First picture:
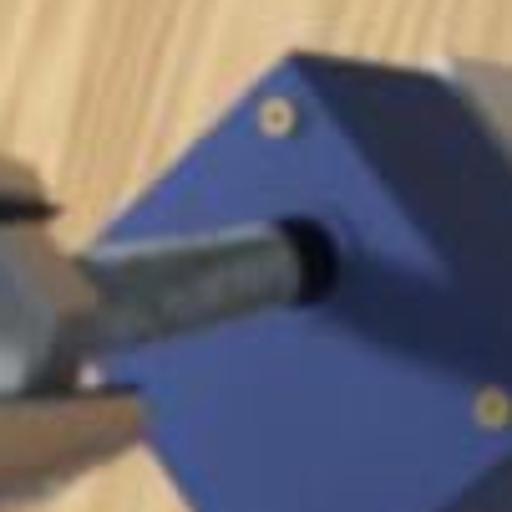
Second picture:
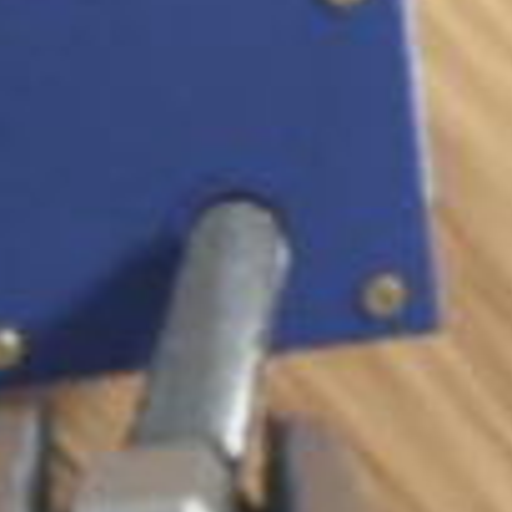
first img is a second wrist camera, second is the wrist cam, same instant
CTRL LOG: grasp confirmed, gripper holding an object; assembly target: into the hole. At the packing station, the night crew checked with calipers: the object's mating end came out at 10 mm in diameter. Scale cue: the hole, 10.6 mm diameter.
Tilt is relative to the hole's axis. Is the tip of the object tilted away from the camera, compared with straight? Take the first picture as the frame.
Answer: Yes
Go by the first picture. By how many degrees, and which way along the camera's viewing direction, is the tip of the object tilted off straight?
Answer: 5° away from the camera
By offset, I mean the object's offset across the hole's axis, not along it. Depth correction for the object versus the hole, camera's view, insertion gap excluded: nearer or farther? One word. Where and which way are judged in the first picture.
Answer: nearer
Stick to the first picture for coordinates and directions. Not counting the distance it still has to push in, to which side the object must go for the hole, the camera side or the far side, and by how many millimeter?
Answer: To the camera side, 2 mm.
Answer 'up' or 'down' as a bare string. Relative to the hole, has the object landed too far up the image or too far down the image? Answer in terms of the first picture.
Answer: down
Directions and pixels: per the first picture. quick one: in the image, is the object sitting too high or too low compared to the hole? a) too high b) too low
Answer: b
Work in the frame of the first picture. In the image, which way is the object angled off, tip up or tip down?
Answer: Tip up
